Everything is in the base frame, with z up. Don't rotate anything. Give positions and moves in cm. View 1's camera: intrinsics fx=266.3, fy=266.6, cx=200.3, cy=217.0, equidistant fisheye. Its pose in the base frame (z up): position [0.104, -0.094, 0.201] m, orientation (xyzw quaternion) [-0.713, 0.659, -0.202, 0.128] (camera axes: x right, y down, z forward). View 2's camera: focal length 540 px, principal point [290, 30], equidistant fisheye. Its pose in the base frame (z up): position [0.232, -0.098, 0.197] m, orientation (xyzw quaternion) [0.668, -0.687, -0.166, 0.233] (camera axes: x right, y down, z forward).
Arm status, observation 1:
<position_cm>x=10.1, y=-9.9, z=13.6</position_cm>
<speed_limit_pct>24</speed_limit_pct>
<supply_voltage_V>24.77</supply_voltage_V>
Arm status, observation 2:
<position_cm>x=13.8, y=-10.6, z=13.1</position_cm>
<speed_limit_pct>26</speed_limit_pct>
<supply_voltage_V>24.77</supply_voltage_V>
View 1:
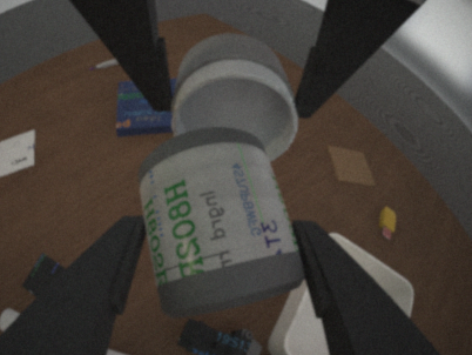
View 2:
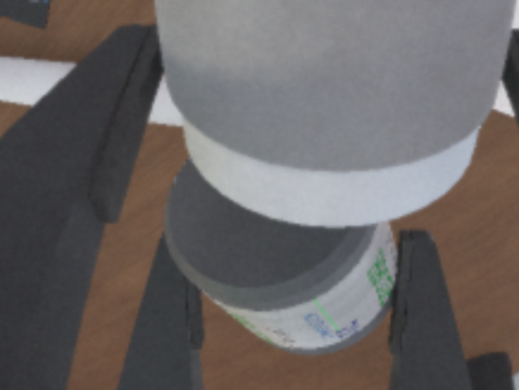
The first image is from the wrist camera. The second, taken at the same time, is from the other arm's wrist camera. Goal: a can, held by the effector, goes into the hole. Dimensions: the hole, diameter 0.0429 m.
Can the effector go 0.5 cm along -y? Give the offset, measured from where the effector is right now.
x=0.0, y=-0.5, z=0.0
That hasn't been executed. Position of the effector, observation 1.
x=10.1, y=-9.9, z=13.6
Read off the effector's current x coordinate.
13.8 cm
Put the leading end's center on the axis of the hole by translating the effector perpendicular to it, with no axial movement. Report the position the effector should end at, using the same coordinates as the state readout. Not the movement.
x=13.8, y=-11.8, z=13.3
